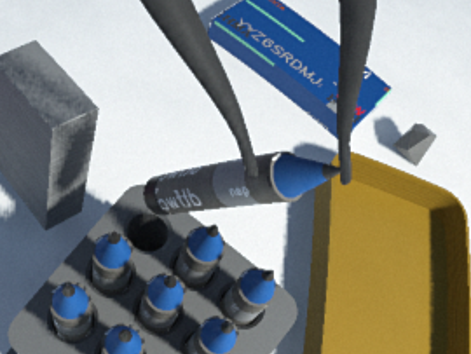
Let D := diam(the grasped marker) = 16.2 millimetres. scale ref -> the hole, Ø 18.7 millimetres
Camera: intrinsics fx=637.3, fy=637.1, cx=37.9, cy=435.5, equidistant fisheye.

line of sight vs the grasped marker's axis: 36 deg
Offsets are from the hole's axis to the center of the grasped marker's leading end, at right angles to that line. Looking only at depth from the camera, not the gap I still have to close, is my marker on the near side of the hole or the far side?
It's on the far side.
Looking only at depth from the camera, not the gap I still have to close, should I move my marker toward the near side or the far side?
Toward the near side.
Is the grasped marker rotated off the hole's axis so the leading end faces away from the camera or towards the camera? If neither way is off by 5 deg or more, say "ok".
away
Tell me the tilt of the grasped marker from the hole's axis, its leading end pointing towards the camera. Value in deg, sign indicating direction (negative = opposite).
-8
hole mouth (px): (147, 231)
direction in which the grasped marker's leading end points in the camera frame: [-0.42, -0.21, 0.88]
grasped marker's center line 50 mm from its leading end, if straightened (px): (172, 134)
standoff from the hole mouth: 33 mm
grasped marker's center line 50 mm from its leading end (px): (245, 181)
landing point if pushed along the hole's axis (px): (152, 225)
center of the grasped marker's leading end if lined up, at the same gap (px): (154, 201)
